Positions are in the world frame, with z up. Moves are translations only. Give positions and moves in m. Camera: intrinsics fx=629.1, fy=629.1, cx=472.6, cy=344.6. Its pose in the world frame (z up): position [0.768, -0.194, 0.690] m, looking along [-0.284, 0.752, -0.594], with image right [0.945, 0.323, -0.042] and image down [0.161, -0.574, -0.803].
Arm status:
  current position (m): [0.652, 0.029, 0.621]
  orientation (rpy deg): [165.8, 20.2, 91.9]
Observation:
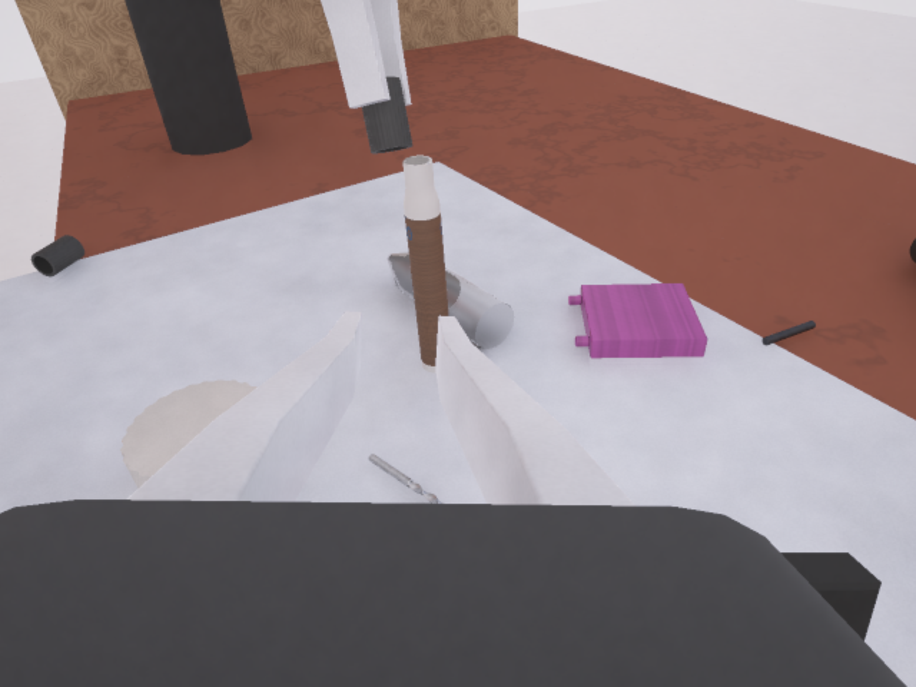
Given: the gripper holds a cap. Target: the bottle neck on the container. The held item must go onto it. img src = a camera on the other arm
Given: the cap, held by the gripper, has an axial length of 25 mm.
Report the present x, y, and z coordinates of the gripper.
[0.652, 0.029, 0.621]

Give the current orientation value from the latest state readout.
[165.8, 20.2, 91.9]

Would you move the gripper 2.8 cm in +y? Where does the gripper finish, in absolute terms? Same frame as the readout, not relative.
[0.652, 0.057, 0.621]
